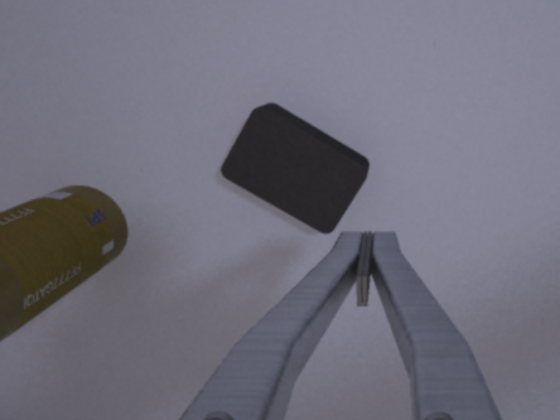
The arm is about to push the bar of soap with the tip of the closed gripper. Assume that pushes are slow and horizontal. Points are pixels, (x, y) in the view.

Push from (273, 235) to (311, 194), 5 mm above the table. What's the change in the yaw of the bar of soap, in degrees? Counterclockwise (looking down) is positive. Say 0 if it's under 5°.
23
